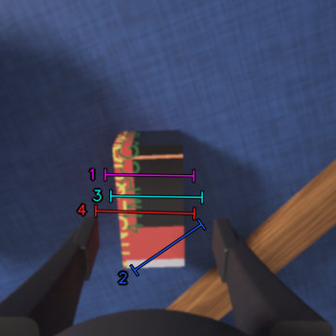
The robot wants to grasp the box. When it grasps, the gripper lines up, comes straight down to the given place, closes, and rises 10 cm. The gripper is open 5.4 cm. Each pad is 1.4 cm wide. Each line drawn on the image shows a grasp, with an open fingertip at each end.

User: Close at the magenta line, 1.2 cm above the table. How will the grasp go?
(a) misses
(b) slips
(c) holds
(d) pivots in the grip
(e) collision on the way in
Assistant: c
